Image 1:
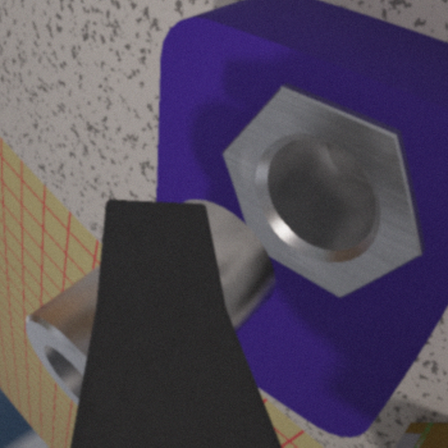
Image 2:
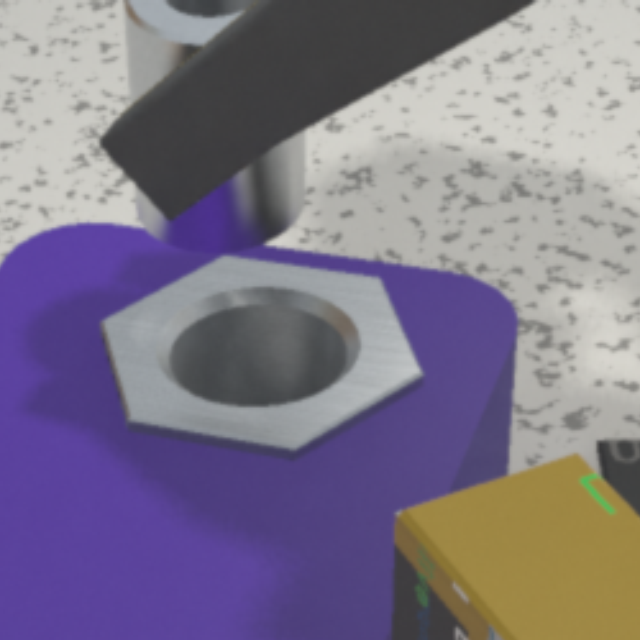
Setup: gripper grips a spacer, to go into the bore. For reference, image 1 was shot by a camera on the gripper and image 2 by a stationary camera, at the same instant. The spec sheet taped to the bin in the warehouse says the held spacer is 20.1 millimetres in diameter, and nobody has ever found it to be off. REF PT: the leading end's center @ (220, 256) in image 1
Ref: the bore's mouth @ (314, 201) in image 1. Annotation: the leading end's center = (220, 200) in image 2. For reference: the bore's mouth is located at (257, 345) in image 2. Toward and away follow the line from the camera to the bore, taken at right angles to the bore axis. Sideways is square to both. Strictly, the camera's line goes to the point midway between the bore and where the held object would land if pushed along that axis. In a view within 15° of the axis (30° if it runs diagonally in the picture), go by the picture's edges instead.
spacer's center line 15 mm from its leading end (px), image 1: (151, 316)
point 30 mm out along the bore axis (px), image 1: (201, 300)
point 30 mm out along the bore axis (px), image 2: (253, 136)
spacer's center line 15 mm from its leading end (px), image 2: (217, 95)
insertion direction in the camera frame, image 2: [0.13, 0.74, 0.66]
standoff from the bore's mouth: 20.9 mm
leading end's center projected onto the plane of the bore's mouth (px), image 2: (224, 343)
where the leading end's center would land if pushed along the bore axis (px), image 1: (294, 194)
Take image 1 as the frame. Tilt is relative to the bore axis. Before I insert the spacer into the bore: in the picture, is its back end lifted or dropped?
Dropped
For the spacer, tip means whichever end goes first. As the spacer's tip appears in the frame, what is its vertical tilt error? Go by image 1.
Tip tilted up
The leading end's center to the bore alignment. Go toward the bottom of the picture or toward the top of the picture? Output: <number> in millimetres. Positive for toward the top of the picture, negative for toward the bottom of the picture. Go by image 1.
-3.3
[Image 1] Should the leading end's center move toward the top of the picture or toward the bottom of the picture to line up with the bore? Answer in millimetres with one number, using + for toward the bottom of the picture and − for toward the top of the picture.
3.3
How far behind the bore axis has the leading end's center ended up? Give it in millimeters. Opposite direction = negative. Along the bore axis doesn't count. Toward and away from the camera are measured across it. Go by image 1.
2.5
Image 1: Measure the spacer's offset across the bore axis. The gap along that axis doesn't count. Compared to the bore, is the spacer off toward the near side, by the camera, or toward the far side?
Toward the far side, 2.5 mm.
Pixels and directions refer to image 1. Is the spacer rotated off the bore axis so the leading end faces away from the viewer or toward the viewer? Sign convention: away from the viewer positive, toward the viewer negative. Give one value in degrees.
-3
